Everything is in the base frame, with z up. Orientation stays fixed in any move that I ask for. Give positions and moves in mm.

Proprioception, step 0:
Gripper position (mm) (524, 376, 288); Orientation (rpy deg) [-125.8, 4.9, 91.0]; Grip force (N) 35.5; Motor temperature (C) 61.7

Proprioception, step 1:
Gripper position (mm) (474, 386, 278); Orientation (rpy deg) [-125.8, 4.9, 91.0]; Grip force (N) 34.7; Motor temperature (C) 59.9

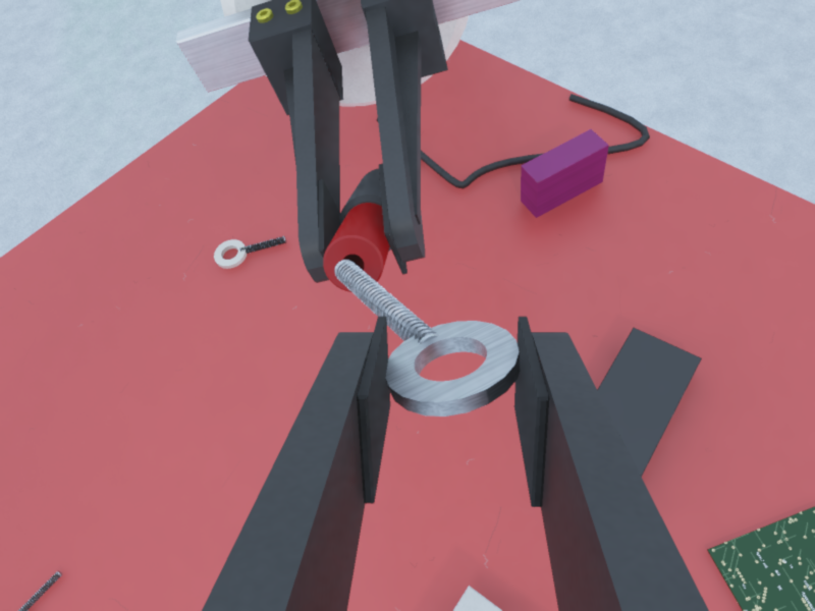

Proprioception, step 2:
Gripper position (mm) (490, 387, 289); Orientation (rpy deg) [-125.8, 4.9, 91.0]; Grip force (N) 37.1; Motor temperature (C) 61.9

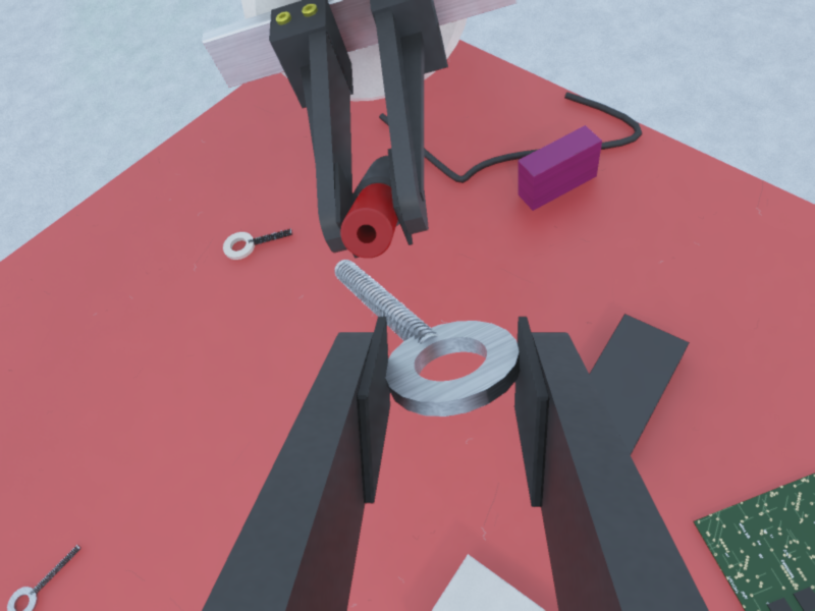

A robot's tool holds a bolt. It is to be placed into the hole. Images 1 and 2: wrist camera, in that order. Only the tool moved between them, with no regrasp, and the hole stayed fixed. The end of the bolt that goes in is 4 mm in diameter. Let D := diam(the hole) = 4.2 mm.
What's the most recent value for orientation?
[-125.8, 4.9, 91.0]
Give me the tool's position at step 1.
(474, 386, 278)
